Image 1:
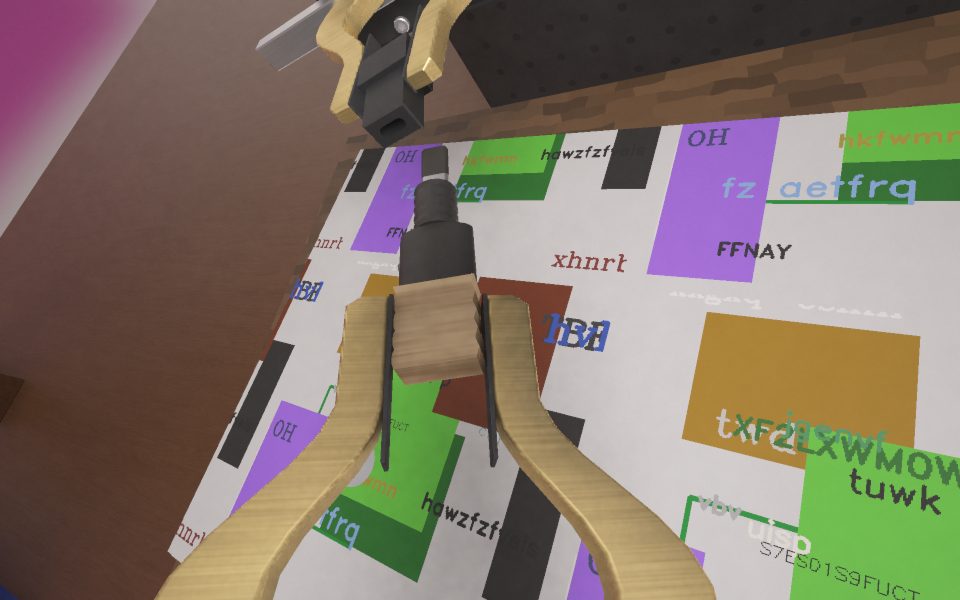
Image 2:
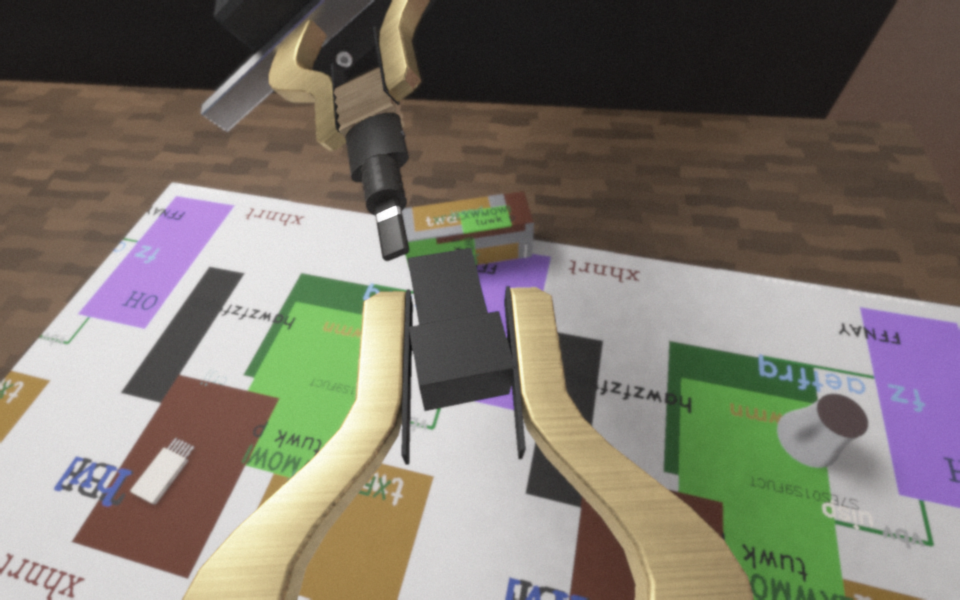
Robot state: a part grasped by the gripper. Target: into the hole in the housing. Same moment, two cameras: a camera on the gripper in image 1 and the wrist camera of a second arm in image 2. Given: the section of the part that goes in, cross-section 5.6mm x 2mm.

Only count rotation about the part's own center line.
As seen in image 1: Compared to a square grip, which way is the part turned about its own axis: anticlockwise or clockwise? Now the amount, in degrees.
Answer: anticlockwise, 14.2°

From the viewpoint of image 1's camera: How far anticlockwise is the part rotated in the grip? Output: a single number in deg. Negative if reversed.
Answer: 14.2
